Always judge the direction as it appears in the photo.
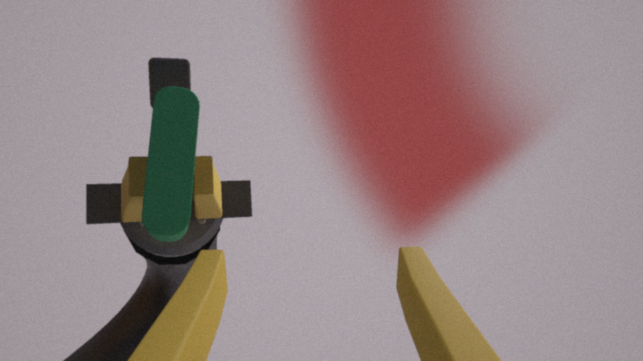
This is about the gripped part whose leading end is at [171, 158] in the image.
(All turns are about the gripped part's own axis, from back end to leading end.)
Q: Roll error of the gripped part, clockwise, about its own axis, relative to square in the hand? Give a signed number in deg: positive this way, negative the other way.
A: 6
